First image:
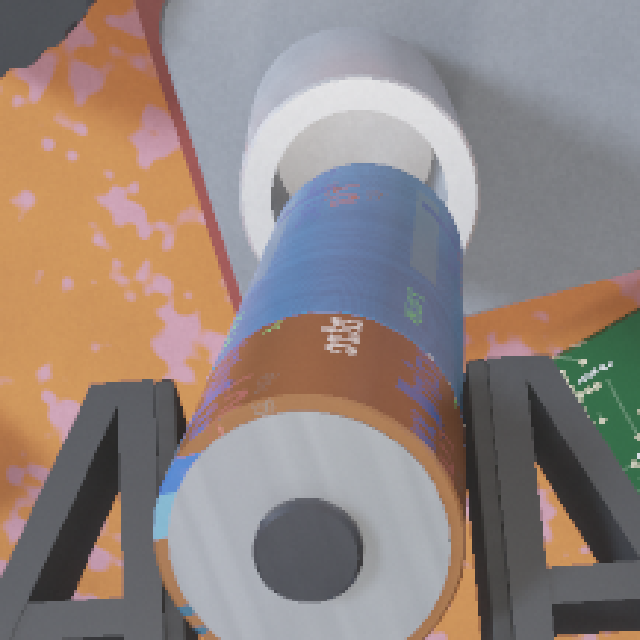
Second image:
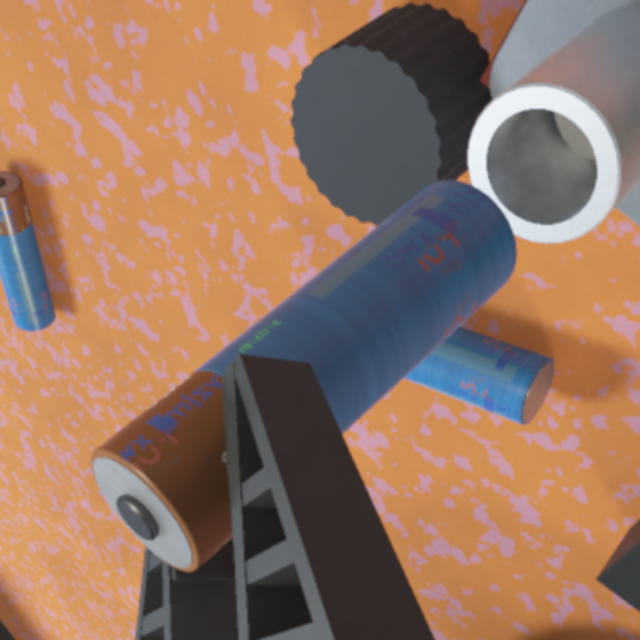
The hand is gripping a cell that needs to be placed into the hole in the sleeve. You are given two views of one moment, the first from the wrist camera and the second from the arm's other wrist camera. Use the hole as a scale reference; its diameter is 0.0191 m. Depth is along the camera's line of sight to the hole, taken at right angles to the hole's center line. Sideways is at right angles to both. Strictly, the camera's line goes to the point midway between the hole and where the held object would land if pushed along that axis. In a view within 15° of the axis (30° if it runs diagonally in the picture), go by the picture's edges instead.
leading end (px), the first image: (366, 260)
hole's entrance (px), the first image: (359, 200)
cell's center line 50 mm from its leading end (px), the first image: (328, 452)
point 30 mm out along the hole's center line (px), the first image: (368, 280)
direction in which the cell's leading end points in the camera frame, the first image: [0.04, -0.43, 0.90]
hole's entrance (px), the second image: (539, 169)
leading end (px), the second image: (463, 238)
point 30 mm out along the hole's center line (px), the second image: (440, 260)
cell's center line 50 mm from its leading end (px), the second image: (230, 438)
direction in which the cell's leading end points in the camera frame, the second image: [0.67, -0.62, 0.40]
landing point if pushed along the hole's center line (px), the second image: (539, 168)
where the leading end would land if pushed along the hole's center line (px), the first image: (359, 199)

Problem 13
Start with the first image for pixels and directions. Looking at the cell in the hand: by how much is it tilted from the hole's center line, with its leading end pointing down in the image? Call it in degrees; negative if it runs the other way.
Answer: 1

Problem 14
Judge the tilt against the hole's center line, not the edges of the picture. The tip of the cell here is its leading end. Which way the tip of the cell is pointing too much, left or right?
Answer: It points too much to the right.

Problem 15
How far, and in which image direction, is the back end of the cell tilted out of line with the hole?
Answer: 5° to the left
